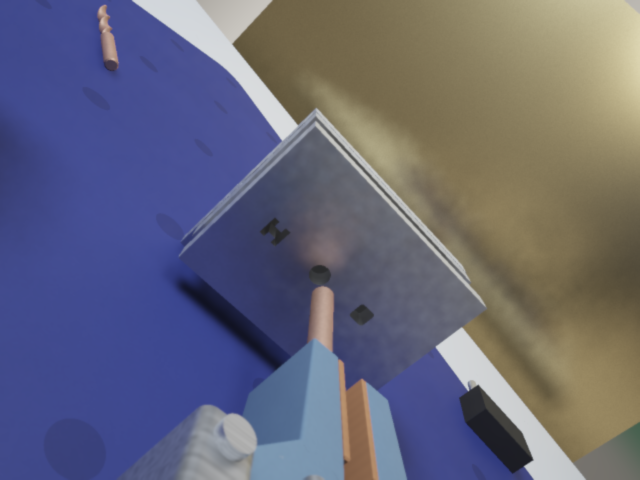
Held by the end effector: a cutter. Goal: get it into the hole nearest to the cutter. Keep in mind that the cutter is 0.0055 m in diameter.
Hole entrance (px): (319, 275)
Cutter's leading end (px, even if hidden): (322, 294)
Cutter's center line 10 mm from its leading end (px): (321, 318)
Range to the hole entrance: 13.5 cm
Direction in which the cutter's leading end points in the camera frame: [0.04, -0.44, 0.90]
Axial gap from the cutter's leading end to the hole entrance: 7.4 mm
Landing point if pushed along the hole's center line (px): (322, 281)
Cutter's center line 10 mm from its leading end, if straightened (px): (322, 315)
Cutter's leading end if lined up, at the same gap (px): (319, 288)
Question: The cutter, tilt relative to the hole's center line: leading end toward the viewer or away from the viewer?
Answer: Toward
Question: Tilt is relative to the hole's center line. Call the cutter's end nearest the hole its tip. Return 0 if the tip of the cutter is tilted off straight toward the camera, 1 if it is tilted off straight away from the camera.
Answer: 0
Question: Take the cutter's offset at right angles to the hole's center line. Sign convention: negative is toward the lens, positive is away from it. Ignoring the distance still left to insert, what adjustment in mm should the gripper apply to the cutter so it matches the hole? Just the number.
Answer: -1.9
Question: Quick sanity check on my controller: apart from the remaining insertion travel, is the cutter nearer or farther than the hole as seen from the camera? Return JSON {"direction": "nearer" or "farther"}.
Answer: {"direction": "farther"}
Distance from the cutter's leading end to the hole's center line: 2.0 mm
